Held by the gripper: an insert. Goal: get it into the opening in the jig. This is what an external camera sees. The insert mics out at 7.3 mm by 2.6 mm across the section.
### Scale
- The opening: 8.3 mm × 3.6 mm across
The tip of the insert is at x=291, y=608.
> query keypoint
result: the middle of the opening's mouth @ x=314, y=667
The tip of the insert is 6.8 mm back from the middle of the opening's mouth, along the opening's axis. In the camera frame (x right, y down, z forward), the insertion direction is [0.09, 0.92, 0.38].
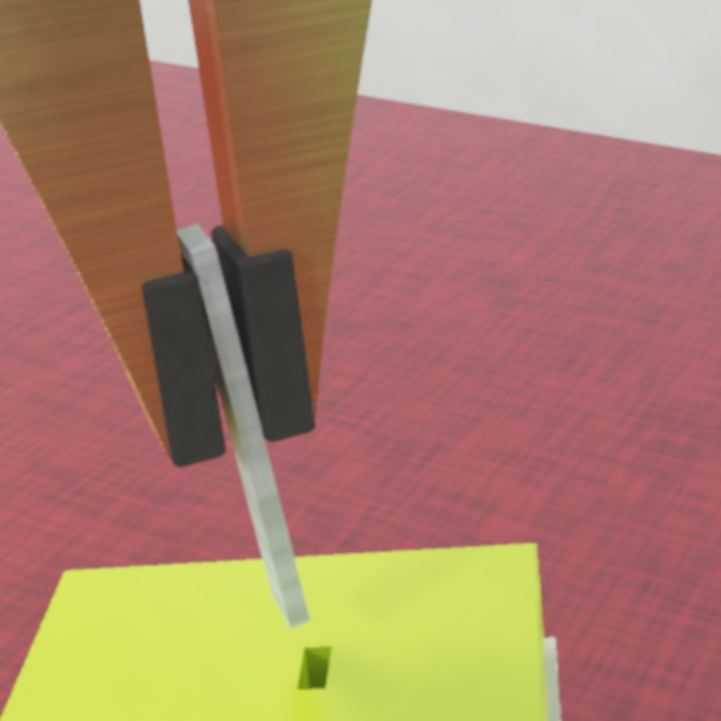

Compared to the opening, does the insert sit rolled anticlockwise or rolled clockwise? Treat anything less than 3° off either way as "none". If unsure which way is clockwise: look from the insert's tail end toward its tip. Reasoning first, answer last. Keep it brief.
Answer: Across its tip, its midline runs from x=281, y=612 to x=301, y=604
Matched to the opening, that would run from x=281, y=609 to x=301, y=607
So it's rolled about 25° anticlockwise
Final answer: Anticlockwise
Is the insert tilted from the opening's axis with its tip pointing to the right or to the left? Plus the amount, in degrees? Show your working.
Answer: Tip at x=291, y=608
50 mm back along its center line: x=198, y=251
If it were straight, that would be at x=234, y=236
The difference has a component of 38.2 px to the left
At about 9.14 px/mm, that's 38.2 / 9.14 = 4.2 mm
Its tail end leans asin(4.2 / 50) = 5° that way, so its tip points to the right
Final answer: 5° right
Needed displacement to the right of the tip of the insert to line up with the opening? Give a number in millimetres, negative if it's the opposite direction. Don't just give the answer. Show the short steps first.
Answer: Tip at x=291, y=608, opening at x=314, y=667
Gap along the axis ≈ 6.8 mm
Pushed straight in, it lands at x=298, y=653
Its miss has a component of 14.0 px to the left
Scale that way ≈ 8.11 px/mm
Offset = 14.0 / 8.11 = 1.7 mm
Final answer: +1.7
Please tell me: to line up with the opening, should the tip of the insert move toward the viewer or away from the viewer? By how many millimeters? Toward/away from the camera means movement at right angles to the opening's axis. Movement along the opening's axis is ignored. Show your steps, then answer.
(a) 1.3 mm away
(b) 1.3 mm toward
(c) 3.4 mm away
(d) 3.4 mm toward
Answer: Tip at x=291, y=608, opening at x=314, y=667
Gap along the axis ≈ 6.8 mm
Pushed straight in, it lands at x=298, y=653
Its miss has a component of 16.9 px away from the viewer
Scale that way ≈ 4.97 px/mm
Offset = 16.9 / 4.97 = 3.4 mm
Final answer: d
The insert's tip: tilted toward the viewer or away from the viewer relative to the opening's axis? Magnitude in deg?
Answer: 3° away
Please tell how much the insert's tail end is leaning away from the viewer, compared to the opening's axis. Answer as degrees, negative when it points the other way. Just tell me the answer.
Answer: -3
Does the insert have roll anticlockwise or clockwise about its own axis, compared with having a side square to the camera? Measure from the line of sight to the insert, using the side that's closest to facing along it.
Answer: Anticlockwise
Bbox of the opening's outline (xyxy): [296, 645, 332, 690]
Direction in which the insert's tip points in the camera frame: [0.16, 0.89, 0.44]
